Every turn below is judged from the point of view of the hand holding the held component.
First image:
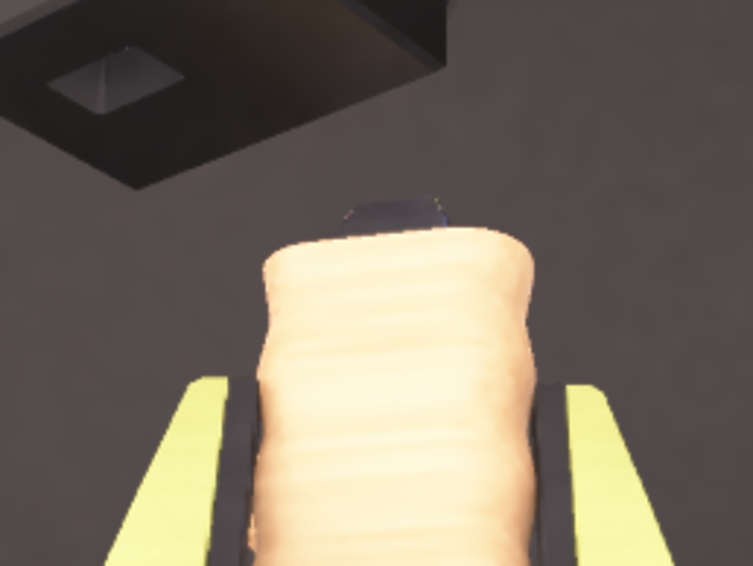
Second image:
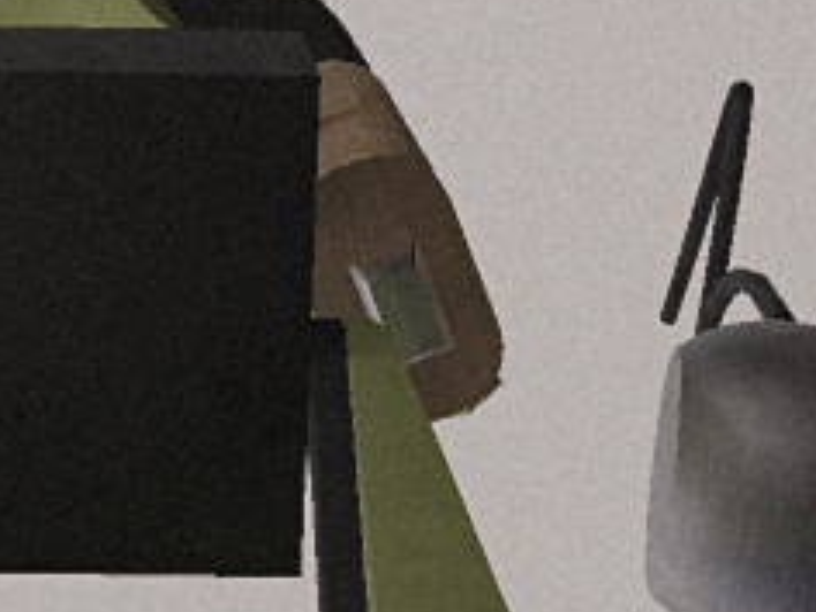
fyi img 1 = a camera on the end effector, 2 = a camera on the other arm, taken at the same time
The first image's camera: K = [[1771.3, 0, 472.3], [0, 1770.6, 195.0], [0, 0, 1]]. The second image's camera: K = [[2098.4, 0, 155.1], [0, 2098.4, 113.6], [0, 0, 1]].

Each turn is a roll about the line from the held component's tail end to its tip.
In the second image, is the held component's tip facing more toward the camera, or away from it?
toward
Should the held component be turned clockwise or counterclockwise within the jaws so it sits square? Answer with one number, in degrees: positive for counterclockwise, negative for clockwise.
-15
